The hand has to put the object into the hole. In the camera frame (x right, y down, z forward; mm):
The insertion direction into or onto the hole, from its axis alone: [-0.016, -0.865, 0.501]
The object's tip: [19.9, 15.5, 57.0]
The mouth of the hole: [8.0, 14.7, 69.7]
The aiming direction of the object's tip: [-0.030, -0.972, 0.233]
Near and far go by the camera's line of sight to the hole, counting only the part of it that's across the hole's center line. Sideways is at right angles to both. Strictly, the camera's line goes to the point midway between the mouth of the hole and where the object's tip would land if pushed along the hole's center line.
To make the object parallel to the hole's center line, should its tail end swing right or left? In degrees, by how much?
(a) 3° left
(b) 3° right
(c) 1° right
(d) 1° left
b

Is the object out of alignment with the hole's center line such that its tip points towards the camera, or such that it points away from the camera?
towards

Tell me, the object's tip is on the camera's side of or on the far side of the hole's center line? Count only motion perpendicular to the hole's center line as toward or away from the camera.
camera's side

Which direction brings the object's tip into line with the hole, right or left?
left
